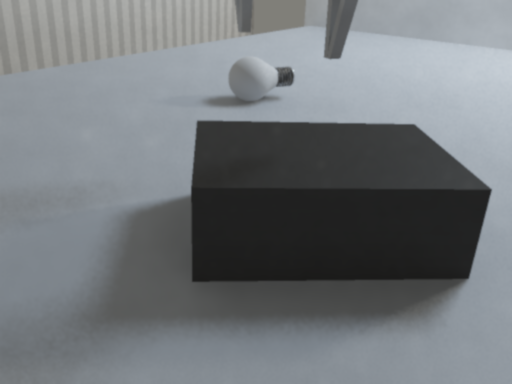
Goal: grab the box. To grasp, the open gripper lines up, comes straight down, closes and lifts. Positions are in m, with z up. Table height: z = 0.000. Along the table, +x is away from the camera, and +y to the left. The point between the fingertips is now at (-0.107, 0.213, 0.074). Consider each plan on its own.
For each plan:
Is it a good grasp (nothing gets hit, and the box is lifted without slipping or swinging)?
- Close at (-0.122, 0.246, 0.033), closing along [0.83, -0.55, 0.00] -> No.
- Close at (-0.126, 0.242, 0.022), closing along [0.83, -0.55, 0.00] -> No.
